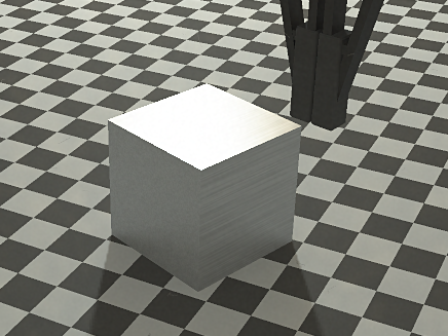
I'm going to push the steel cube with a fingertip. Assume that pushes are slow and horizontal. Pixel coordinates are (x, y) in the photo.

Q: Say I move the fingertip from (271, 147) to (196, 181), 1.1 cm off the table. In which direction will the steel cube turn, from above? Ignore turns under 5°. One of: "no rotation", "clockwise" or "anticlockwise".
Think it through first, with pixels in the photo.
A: In the photo, it goes mostly left.
The center of mass is at (202, 182). Projected to the push's height, it's at (201, 213).
The push's line passes above the center of mass.
Pushing left, above the center of mass, turns it counterclockwise.
Answer: anticlockwise
